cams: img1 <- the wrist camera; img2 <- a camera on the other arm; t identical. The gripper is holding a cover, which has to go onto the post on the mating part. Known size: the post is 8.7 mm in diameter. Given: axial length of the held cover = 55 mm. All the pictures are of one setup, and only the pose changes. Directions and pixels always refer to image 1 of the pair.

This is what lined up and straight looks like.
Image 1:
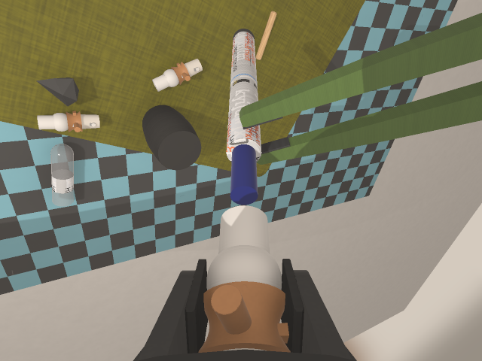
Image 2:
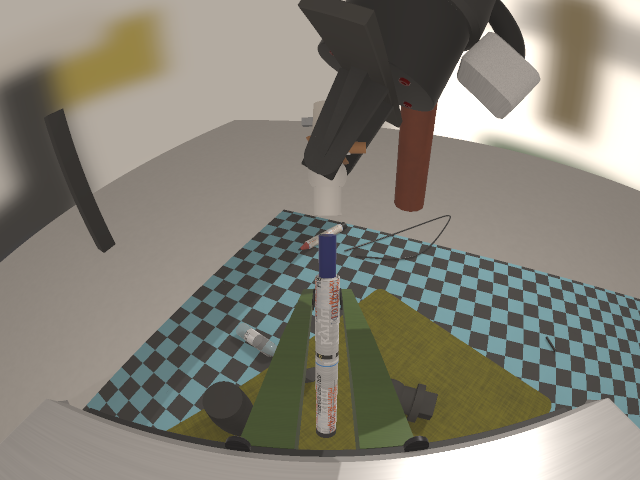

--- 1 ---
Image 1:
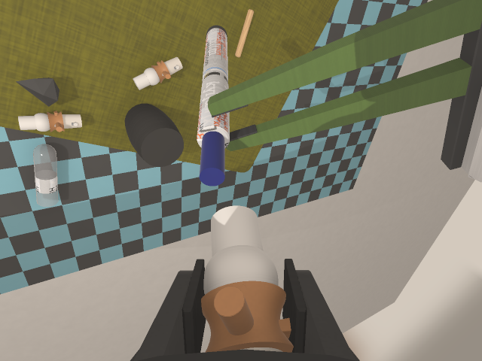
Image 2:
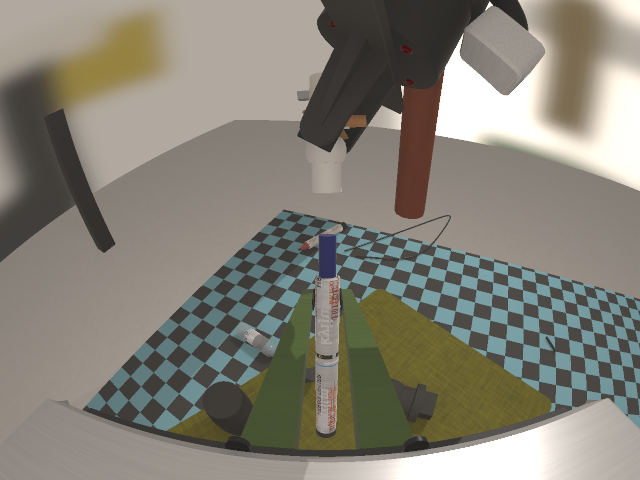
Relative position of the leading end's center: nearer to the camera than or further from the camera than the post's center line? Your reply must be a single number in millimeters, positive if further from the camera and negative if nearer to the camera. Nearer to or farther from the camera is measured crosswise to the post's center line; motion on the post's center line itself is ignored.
-2.1

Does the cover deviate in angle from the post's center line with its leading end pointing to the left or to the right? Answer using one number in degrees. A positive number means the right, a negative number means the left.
-3

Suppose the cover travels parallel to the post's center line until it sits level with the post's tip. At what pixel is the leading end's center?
[232, 172]

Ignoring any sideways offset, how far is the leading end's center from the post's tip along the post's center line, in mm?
20.7 mm

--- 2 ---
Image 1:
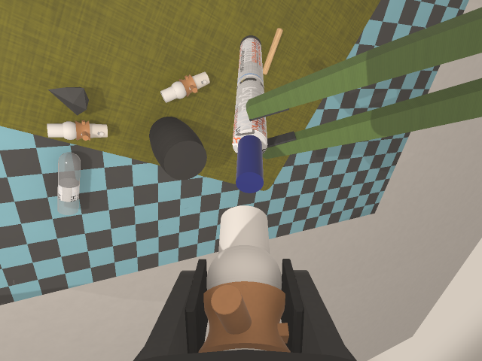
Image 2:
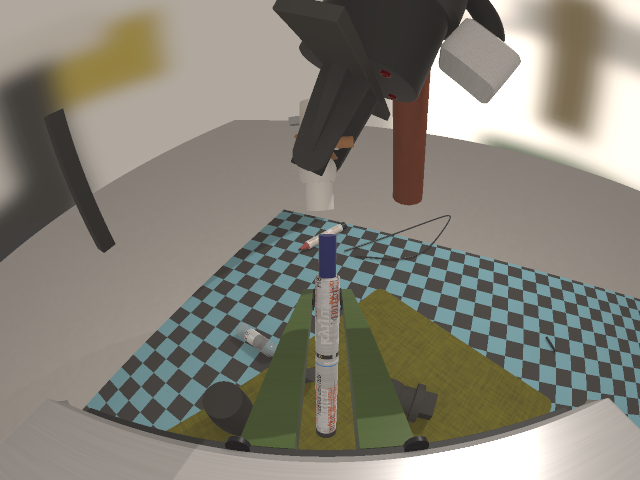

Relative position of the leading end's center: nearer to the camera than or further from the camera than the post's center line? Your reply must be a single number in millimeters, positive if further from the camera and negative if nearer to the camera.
4.2

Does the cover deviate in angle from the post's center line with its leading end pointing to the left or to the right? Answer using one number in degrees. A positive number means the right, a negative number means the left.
-1

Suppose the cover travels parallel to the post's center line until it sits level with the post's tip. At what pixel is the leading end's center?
[244, 192]

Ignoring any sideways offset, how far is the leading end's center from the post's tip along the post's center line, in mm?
12.0 mm

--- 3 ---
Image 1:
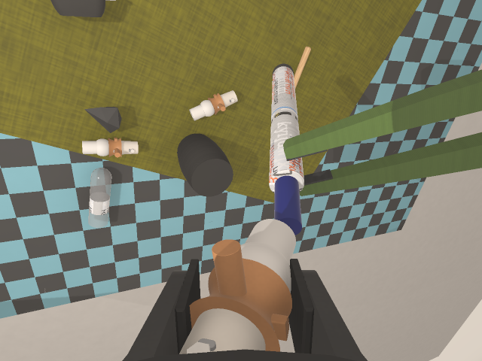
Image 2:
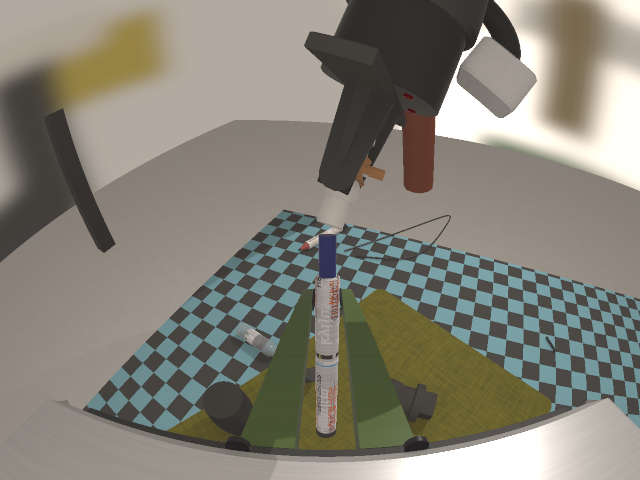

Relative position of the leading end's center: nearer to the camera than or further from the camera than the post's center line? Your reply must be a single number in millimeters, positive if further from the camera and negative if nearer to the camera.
0.2

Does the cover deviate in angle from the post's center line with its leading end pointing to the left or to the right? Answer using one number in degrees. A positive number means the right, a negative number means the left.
13

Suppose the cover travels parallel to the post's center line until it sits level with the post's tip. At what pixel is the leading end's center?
[273, 227]

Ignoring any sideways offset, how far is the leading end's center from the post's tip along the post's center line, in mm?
4.3 mm
